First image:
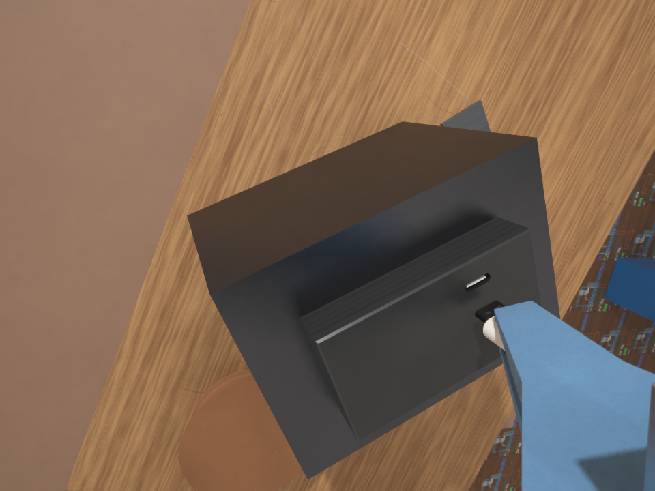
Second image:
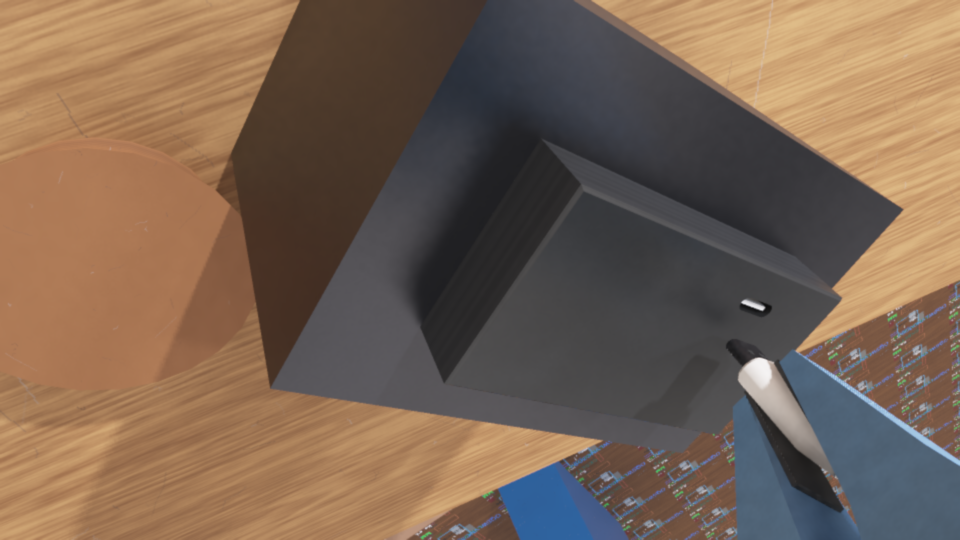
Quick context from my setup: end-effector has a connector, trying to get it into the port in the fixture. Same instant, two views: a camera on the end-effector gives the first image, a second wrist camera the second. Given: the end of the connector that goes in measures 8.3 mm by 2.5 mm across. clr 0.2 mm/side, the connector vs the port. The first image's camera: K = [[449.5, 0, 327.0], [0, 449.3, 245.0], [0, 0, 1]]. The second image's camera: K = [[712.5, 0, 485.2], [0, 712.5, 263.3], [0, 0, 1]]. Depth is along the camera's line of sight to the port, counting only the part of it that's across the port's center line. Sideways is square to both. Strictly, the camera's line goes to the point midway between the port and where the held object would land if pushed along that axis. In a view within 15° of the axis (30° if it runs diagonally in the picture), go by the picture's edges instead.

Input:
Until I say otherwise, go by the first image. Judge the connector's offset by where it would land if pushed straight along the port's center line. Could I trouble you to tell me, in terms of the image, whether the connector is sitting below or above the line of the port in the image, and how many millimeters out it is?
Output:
Below, 5 mm
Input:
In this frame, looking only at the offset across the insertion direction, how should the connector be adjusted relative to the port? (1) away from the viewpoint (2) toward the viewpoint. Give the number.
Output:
2
